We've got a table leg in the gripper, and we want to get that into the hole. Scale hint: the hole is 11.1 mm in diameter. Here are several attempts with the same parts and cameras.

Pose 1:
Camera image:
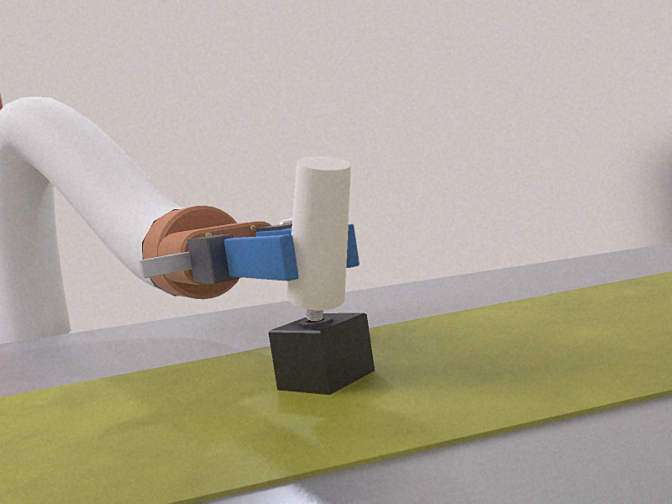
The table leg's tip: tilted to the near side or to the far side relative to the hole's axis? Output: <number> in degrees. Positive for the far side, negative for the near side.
18
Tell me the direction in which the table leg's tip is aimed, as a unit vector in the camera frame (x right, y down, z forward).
[-0.07, 0.92, 0.38]

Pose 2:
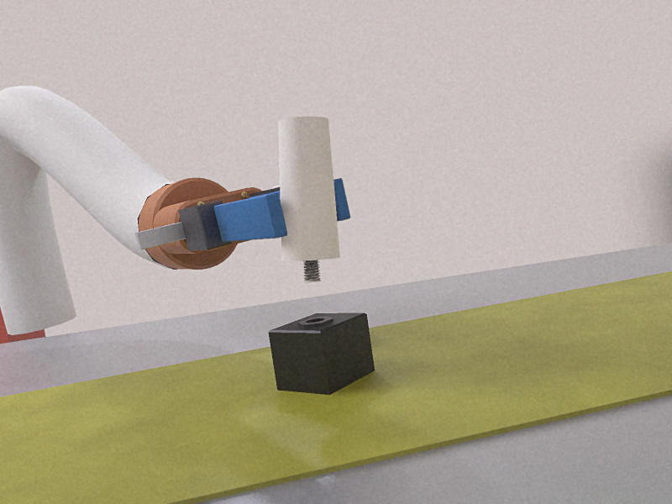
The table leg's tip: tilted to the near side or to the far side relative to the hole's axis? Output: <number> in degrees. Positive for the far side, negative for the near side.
-2
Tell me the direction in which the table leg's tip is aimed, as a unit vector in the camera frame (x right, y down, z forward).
[0.05, 1.00, 0.04]

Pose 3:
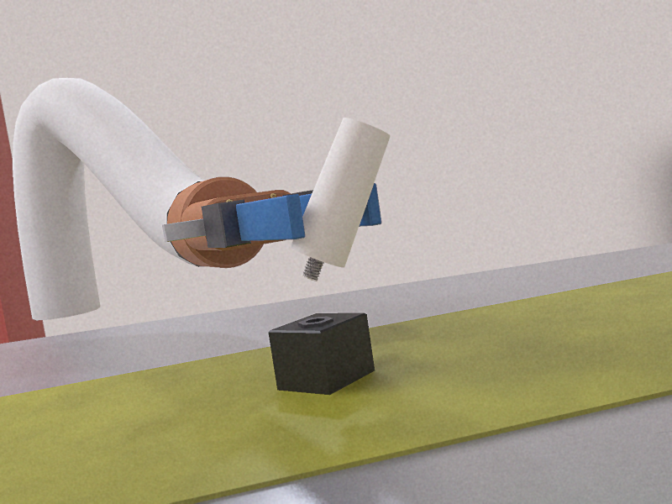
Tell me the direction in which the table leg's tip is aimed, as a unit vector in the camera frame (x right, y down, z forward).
[-0.36, 0.93, 0.07]

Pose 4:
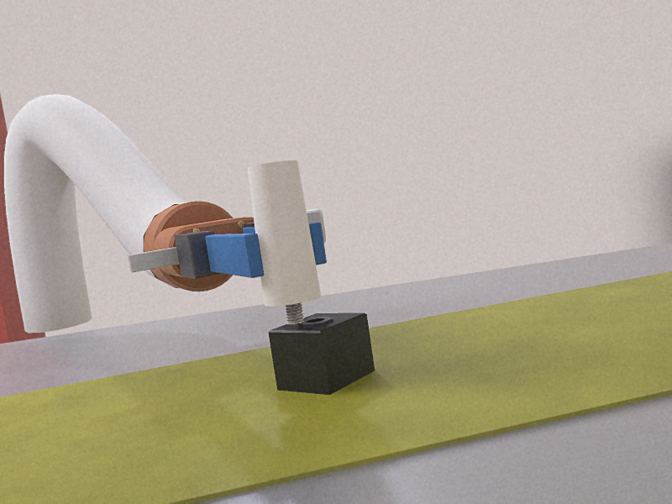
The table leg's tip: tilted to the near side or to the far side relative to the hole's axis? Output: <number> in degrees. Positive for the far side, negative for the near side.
-1
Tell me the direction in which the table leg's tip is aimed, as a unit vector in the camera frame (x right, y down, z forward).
[0.14, 0.99, 0.07]
